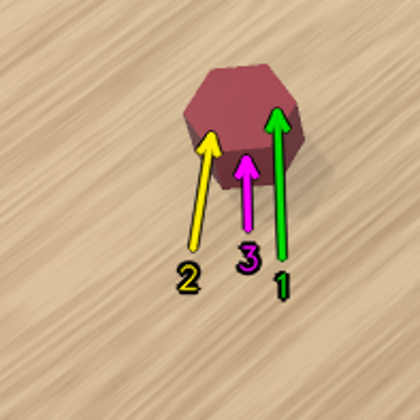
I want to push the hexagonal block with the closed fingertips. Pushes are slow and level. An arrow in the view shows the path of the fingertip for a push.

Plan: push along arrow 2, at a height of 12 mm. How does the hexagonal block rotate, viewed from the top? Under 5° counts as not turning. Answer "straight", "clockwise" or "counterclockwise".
clockwise

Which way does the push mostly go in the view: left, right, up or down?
up
